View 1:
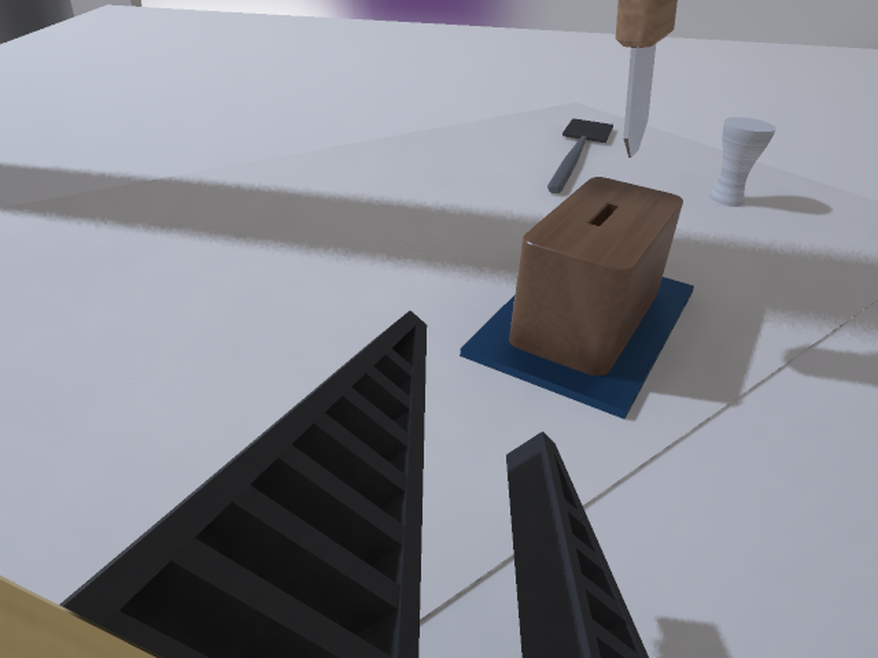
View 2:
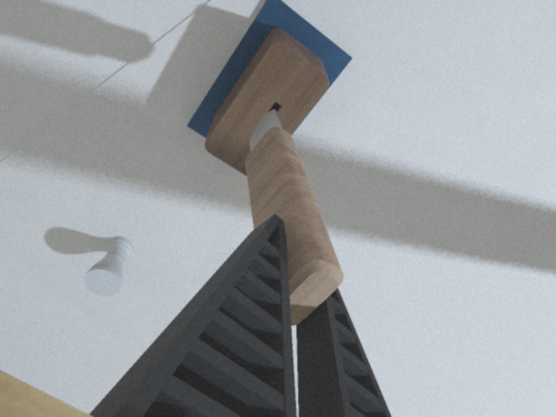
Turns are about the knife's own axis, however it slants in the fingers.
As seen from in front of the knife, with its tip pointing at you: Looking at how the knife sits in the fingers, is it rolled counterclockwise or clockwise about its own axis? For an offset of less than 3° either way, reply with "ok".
clockwise
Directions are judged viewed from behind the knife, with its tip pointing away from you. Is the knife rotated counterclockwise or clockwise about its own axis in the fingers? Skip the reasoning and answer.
counterclockwise
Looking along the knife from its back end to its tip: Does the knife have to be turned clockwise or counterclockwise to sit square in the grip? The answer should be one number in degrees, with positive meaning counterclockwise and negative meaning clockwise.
-11
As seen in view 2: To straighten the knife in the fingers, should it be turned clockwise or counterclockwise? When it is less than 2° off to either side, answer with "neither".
clockwise
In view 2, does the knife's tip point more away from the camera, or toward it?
away
